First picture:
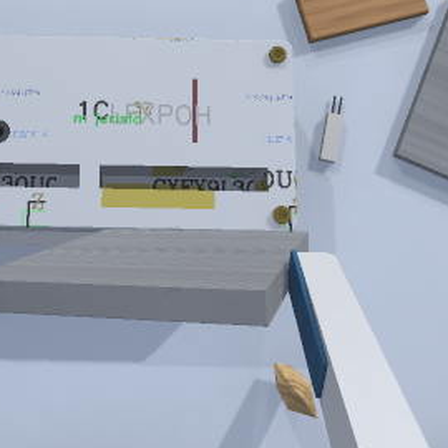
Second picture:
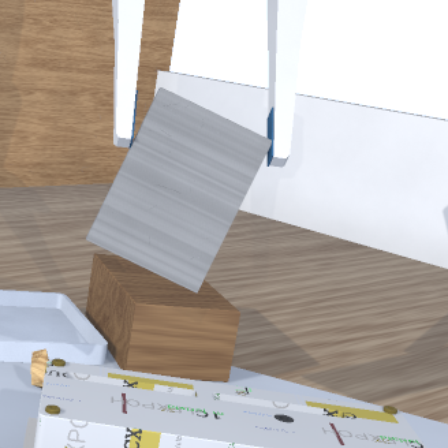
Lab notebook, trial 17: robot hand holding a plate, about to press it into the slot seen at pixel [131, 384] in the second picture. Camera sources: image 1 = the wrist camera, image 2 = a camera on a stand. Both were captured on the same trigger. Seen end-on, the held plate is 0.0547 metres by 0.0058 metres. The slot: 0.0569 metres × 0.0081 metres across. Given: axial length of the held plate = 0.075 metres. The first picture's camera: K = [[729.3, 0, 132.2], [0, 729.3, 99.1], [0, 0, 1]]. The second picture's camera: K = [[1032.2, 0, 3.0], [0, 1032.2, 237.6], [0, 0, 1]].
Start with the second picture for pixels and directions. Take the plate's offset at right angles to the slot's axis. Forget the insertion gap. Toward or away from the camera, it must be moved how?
Toward the camera

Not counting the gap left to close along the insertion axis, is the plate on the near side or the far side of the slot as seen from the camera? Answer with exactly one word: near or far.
far

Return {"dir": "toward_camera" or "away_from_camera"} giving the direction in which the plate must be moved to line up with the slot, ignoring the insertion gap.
{"dir": "toward_camera"}

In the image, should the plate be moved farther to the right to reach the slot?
Yes

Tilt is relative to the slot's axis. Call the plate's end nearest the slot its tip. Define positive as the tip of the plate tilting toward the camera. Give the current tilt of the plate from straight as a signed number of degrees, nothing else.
12

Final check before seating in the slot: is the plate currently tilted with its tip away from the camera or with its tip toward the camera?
It is tilted with its tip 12° toward the camera.

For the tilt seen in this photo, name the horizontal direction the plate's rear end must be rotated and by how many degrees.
Left, 17°

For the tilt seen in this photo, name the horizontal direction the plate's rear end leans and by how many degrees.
Right, 17°
